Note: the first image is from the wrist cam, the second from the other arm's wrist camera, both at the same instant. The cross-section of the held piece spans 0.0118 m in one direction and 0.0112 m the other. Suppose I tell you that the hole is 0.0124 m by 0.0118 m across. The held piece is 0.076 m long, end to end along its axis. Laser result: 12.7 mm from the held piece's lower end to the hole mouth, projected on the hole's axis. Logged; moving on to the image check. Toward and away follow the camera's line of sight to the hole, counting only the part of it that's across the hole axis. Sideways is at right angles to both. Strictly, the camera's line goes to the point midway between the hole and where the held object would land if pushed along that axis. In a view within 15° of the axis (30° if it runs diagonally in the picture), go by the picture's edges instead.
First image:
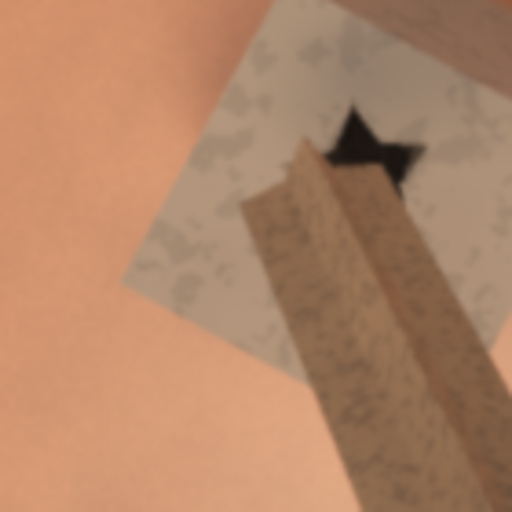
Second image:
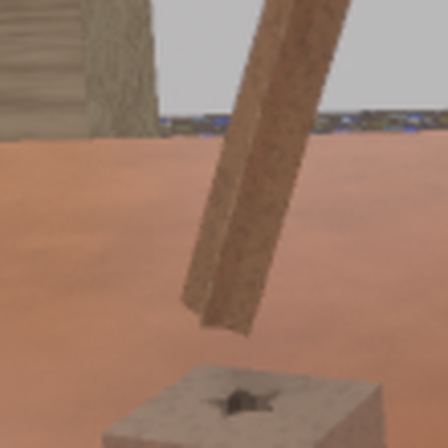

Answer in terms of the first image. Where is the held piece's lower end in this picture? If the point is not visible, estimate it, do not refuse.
[312, 203]
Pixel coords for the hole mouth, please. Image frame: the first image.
[360, 180]
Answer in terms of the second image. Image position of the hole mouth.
[244, 400]
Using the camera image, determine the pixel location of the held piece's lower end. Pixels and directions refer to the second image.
[219, 317]
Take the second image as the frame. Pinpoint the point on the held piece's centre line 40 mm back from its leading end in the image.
[292, 64]
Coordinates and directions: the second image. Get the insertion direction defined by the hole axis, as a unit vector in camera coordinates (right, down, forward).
[0.02, 0.97, 0.23]
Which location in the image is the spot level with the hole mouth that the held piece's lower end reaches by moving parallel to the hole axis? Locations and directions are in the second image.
[226, 398]
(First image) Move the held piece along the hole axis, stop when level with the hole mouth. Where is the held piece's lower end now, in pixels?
[331, 164]
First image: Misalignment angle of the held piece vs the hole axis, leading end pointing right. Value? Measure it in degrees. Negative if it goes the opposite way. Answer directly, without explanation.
-21.0
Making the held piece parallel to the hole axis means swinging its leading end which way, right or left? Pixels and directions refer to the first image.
Right
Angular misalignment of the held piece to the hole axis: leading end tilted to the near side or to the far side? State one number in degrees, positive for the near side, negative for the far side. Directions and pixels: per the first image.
0.8
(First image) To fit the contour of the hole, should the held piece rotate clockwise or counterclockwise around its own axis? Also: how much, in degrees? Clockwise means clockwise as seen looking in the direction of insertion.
Clockwise, 1.4°
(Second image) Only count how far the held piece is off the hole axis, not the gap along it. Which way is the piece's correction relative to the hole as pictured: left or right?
Right
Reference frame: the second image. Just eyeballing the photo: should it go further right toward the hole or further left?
It should go further right.
